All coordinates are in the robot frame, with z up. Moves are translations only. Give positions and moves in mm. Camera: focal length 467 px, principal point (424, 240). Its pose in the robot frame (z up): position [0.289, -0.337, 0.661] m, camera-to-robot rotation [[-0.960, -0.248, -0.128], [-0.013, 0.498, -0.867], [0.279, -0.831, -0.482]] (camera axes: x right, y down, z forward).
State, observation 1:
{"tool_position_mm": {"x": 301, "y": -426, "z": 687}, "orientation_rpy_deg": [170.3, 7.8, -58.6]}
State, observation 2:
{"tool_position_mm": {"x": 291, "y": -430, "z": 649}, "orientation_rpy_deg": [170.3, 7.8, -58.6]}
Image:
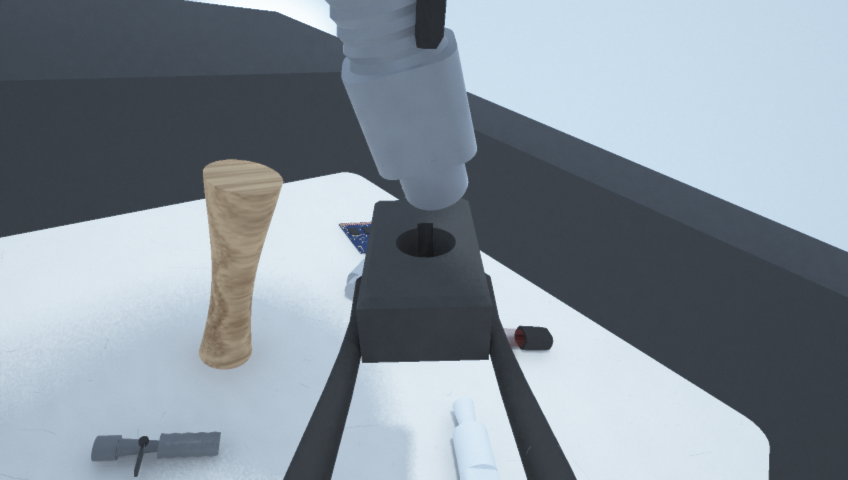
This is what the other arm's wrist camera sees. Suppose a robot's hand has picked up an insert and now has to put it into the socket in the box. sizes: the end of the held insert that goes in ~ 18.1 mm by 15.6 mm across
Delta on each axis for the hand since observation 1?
{"x": -10, "y": -4, "z": -38}
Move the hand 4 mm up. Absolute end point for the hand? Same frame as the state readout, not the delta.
{"x": 291, "y": -430, "z": 653}
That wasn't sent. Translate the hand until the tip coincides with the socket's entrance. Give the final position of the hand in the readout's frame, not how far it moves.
{"x": 289, "y": -433, "z": 633}
